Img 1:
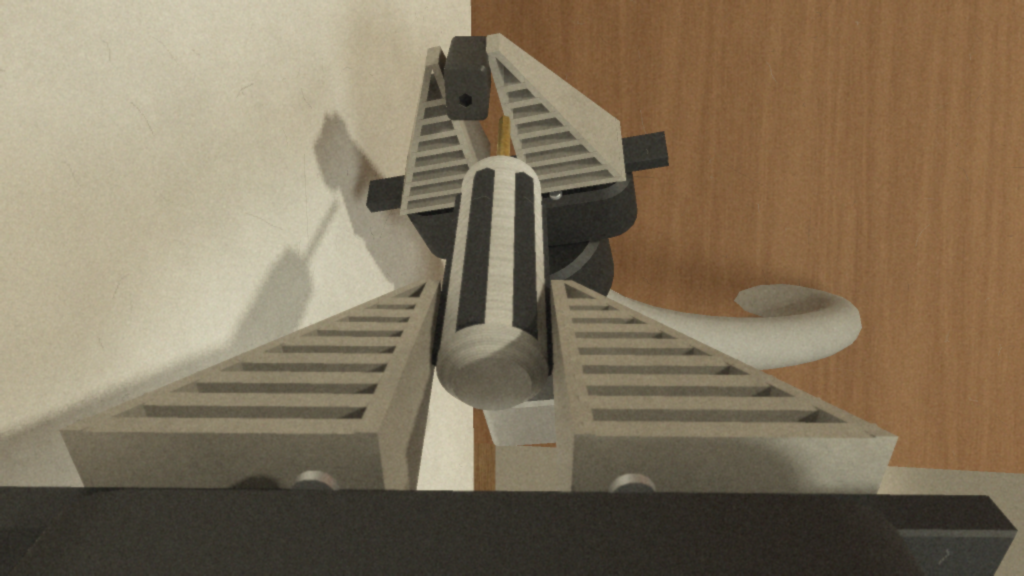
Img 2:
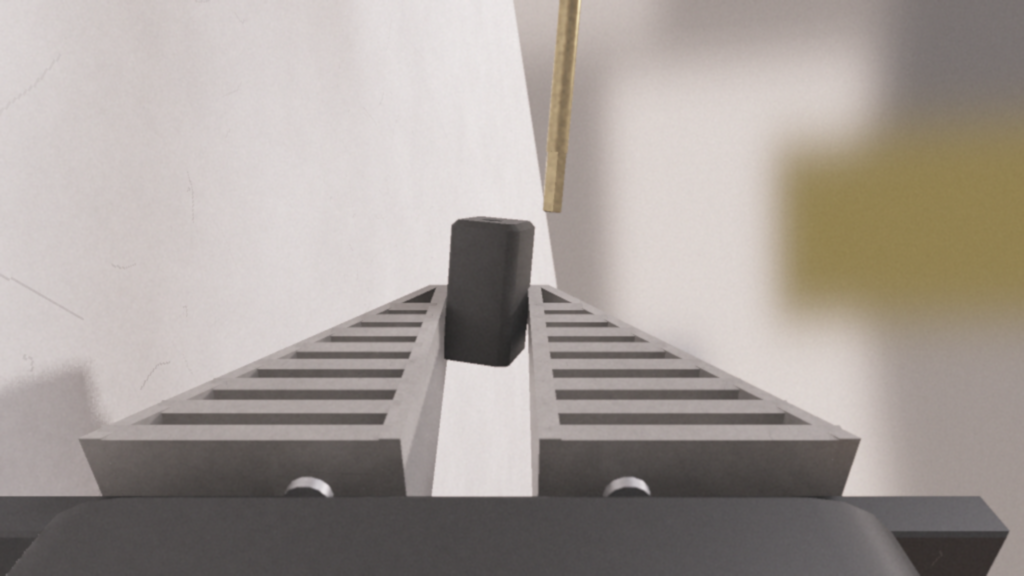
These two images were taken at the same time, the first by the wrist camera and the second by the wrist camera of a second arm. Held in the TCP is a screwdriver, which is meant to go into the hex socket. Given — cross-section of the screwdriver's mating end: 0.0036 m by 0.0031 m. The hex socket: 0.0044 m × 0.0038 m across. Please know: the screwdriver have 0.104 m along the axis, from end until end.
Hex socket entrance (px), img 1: (465,100)
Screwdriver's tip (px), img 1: (504,120)
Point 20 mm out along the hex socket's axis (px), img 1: (460,131)
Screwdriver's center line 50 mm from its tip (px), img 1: (500,212)
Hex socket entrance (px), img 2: (491,220)
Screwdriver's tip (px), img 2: (551,212)
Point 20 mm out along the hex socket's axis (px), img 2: (500,107)
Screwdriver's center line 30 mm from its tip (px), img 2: (567,27)
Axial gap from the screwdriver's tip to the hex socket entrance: 2.7 mm
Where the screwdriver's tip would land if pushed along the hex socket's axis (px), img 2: (550,227)
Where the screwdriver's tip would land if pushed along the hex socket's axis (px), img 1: (505,116)
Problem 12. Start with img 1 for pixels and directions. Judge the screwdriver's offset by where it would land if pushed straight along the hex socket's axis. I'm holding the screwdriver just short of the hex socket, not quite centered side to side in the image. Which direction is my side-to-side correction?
Leftward.
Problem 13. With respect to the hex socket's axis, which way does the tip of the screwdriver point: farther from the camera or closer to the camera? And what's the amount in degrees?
0.0 degrees
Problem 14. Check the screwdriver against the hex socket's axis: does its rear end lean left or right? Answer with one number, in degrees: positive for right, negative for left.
0.0
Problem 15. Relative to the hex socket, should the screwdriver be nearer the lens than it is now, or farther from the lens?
Nearer
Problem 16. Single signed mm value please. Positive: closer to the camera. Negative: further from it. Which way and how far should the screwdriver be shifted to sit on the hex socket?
3.4
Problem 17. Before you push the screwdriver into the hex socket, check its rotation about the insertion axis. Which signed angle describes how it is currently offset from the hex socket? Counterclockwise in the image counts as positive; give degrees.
+15.1°
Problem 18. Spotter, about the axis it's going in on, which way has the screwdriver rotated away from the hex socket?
Counterclockwise
